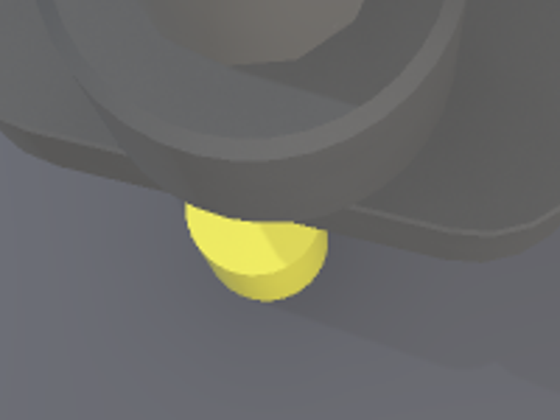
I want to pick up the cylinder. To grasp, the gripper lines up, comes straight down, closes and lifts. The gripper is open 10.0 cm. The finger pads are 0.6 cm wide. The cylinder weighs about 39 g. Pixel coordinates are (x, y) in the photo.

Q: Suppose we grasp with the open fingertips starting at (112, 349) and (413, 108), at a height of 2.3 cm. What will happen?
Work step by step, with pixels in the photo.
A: Way in: clear.
The fingers overlap it by 2.6 cm from their tips.
Width at the pads: 3.3 cm
Once gripped, the pads press on it head-on.
Weight: about 39 g
Center of mass: (260, 224), 0.1 cm horizontally from the middle of where it's gripped
The pads can hold that.
Answer: It's held firmly, and lifts cleanly.
